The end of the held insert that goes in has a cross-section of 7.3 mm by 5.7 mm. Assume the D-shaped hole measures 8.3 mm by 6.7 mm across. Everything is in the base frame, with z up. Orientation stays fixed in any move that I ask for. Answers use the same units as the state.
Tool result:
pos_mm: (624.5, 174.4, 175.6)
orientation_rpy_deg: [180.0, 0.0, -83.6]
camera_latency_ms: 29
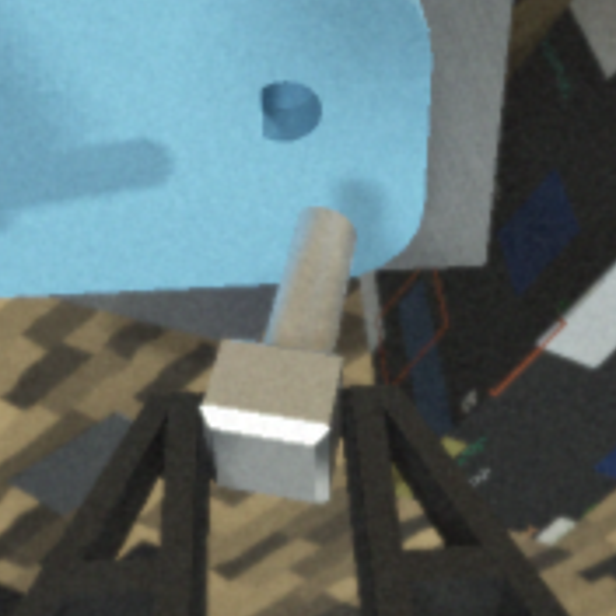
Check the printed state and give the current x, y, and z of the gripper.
(624.5, 174.4, 175.6)

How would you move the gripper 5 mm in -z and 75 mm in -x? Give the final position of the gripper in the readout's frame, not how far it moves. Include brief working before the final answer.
Now at (624.5, 174.4, 175.6)
Move by (-75.0, 0.0, -5.0)
x: 624.5 - 75.0 = 549.5
y: 174.4 + 0.0 = 174.4
z: 175.6 - 5.0 = 170.6
Answer: (549.5, 174.4, 170.6)
